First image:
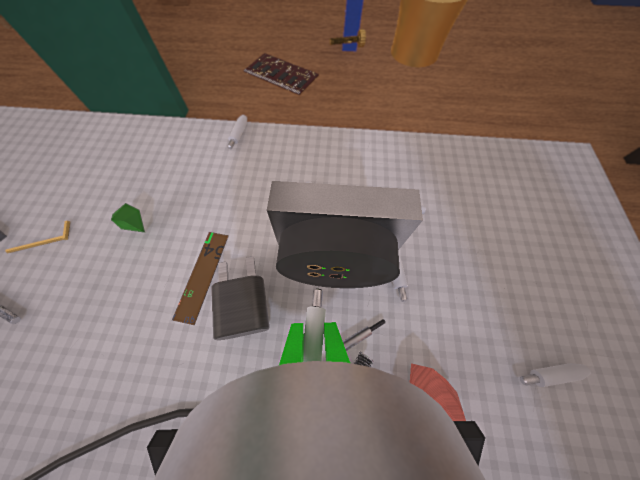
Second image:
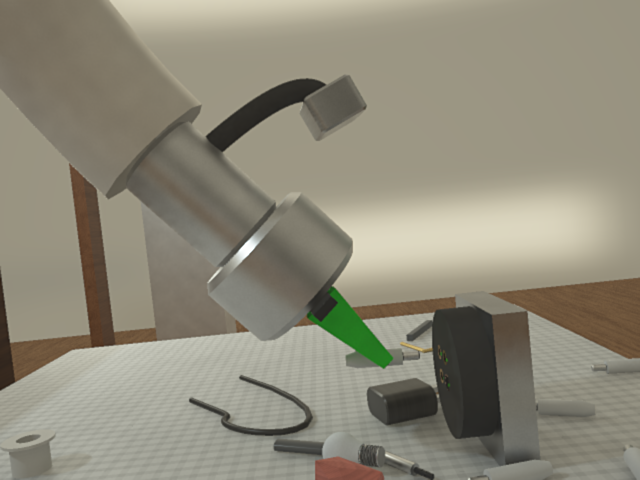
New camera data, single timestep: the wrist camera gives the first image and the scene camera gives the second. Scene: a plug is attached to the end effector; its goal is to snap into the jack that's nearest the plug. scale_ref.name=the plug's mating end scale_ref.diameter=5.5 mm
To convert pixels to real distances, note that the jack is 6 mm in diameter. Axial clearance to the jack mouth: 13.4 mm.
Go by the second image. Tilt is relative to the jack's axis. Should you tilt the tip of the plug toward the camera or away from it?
away

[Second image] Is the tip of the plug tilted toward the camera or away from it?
toward

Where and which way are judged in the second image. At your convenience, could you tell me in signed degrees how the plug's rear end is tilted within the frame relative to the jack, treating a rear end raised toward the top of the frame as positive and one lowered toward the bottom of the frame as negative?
+2°

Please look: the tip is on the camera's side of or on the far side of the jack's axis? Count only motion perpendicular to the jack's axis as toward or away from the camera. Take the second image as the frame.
camera's side
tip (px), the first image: (318, 289)
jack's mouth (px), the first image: (314, 267)
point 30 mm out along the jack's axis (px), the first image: (310, 318)
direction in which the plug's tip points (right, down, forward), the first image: [0.11, -0.89, 0.44]
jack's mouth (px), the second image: (439, 351)
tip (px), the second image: (419, 355)
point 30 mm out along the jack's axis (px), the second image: (392, 357)
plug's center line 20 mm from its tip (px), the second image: (387, 357)
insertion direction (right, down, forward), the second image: [0.99, -0.10, 0.02]
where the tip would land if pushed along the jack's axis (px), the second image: (440, 352)
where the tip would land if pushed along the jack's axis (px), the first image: (320, 267)

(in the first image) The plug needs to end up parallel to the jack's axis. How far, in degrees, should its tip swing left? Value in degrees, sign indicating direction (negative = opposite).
2

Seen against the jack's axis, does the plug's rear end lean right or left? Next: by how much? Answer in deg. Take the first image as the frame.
left, 2°
